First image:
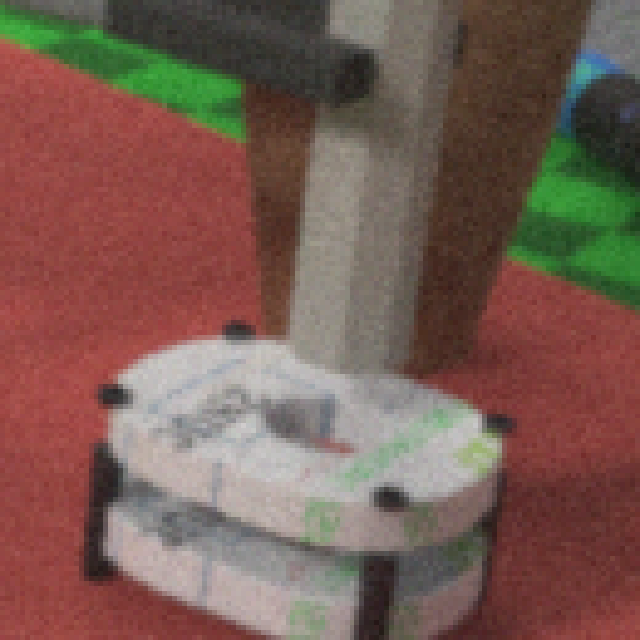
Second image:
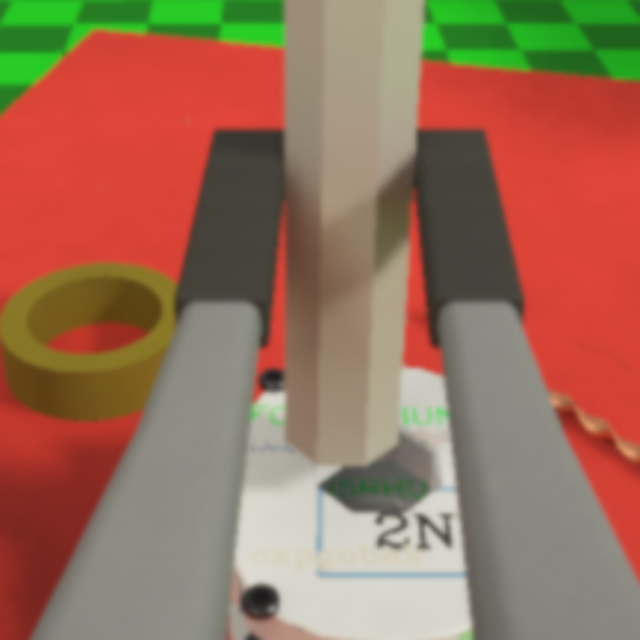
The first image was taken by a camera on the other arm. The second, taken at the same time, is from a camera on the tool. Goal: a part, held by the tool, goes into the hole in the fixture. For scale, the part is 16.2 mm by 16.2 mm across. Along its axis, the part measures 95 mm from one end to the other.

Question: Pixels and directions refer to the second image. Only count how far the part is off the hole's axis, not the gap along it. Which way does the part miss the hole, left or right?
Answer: left
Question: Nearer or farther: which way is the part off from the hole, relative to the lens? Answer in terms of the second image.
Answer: Nearer
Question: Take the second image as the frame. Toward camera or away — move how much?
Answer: 1.8 mm away from the camera.
